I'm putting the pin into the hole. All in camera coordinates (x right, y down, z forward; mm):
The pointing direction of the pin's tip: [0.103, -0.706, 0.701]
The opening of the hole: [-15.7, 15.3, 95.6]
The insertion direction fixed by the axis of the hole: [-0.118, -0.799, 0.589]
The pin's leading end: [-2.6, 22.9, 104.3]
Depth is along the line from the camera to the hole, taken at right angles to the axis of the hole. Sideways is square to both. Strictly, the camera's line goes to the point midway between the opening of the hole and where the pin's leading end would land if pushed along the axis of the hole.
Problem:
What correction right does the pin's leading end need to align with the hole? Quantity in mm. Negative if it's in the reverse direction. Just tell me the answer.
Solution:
-13.3

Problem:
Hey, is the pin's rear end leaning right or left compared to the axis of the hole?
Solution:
Left

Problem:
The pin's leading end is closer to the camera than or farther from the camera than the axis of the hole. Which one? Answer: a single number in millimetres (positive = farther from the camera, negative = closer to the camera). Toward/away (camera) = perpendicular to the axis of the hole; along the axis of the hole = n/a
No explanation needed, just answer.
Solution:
+11.0

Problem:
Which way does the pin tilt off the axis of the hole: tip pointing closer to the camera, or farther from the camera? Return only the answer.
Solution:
Farther
